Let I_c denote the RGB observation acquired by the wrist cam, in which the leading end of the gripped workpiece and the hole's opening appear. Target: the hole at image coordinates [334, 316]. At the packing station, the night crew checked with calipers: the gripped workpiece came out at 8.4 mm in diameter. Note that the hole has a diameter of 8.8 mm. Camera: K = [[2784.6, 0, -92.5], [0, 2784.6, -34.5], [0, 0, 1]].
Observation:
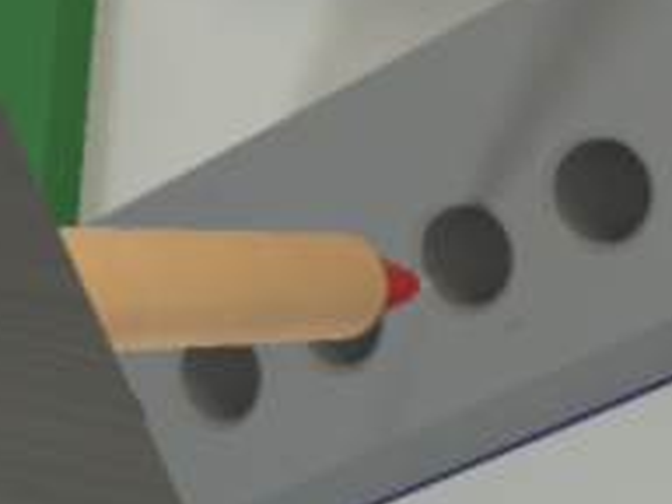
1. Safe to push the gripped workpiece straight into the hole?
Not yet. Swing the gripped workpiece's rear end 2 degrees toward the bottom of the picture and 9 degrees away from the viewer, pivoting on its leading end. Shift the gripped workpiece 1.8 mm toward the bottom of the picture and 10.5 mm away from the viewer. Then push it straight in.
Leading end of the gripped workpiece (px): [427, 284]
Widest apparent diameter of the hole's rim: 100 px
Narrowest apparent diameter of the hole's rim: 84 px
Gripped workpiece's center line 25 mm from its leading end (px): [306, 286]
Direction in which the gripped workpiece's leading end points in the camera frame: [0.54, 0.09, 0.84]
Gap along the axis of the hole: 1.1 mm
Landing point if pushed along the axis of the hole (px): [433, 283]
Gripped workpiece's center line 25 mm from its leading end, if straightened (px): [265, 303]
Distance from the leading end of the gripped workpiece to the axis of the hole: 10.6 mm
